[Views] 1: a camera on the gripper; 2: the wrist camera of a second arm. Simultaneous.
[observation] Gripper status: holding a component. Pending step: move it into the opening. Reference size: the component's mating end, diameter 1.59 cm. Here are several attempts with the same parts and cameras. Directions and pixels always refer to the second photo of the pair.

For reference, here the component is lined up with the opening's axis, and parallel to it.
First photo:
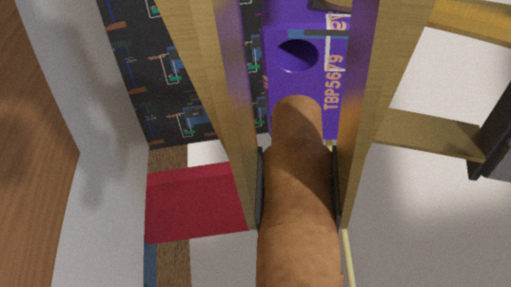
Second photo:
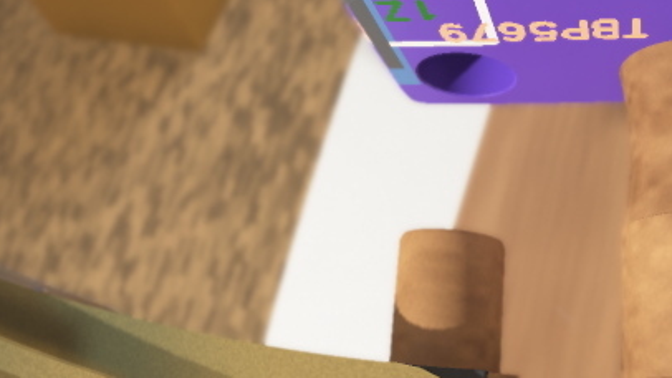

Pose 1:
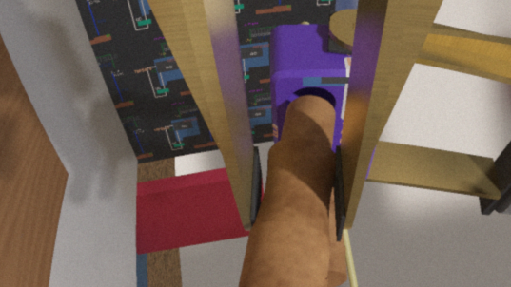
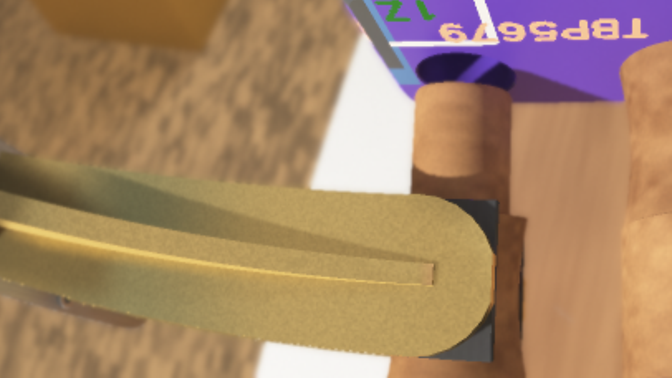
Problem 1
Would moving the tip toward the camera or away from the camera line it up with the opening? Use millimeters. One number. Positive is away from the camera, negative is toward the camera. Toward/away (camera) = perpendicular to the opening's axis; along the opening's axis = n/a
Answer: 0
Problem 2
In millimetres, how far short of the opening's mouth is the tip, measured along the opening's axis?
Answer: 3 mm

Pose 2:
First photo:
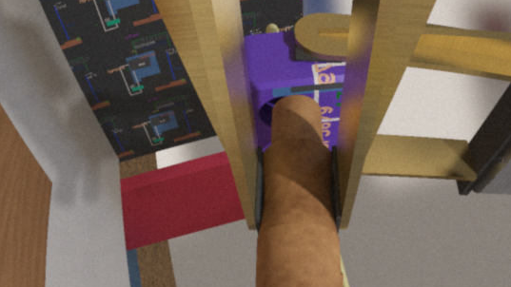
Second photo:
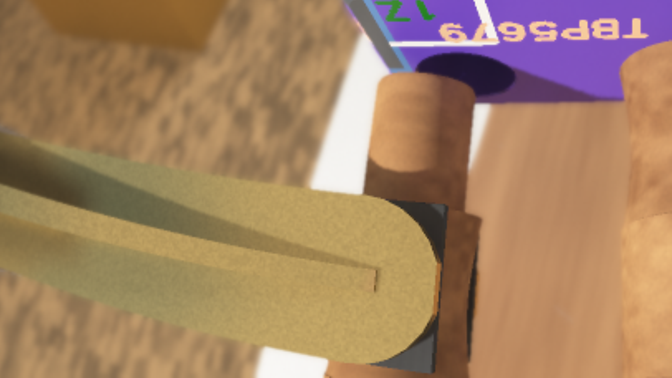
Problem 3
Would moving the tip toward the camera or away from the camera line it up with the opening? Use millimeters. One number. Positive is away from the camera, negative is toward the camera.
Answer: 3
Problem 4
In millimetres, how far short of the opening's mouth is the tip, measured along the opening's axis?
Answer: 4 mm

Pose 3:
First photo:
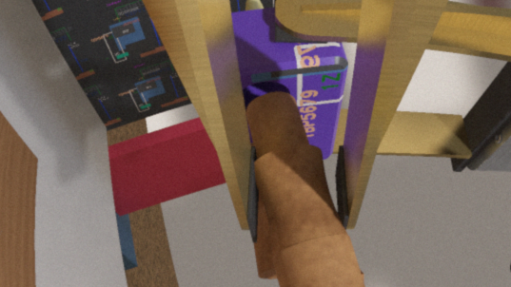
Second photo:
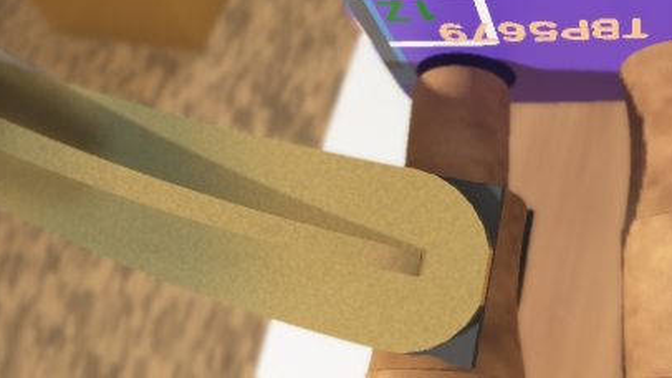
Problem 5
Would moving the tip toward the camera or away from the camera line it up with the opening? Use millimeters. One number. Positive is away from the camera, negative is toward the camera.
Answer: 2
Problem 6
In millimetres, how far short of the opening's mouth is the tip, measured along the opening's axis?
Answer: 3 mm
